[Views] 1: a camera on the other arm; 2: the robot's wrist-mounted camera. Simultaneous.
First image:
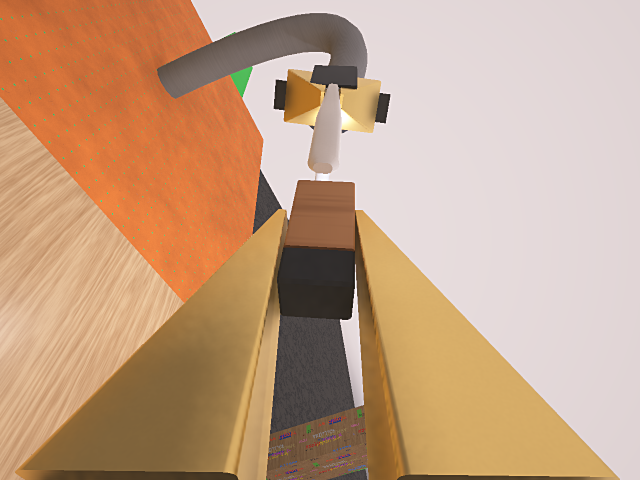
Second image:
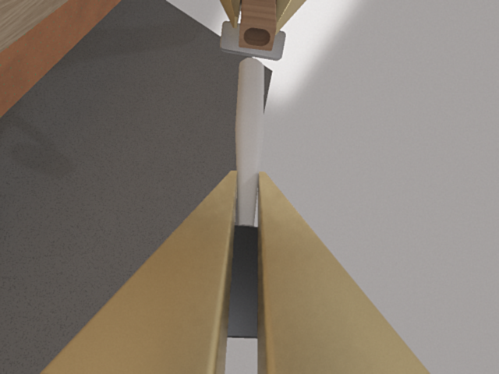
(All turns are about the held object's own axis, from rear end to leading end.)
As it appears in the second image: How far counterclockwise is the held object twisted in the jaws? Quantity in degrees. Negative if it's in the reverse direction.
-5

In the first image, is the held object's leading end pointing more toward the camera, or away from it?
Toward

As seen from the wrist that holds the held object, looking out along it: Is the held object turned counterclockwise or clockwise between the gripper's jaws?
Clockwise
